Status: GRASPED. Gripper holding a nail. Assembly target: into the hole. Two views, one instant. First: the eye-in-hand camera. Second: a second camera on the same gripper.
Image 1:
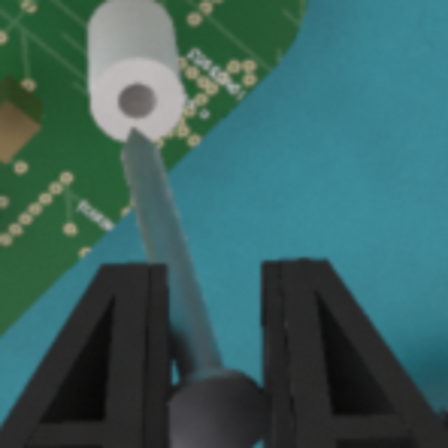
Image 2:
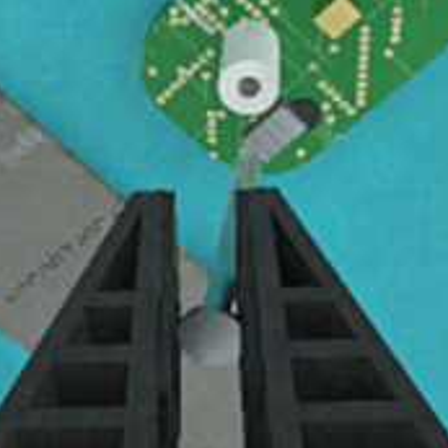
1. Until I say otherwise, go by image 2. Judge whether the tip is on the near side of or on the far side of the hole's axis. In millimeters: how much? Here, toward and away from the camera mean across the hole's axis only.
Far side, 3.0 mm
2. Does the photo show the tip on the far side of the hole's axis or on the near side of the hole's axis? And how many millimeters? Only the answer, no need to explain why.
Far side, 3.0 mm
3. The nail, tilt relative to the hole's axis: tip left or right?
Right
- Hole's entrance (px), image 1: (137, 101)
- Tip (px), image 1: (133, 129)
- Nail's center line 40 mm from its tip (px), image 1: (213, 417)
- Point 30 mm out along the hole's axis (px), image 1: (155, 277)
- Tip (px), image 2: (252, 145)
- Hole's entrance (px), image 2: (248, 87)
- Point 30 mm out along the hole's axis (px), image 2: (243, 199)
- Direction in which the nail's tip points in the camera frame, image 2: [0.16, -0.51, 0.84]
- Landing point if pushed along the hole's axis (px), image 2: (253, 107)
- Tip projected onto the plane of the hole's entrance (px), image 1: (127, 70)
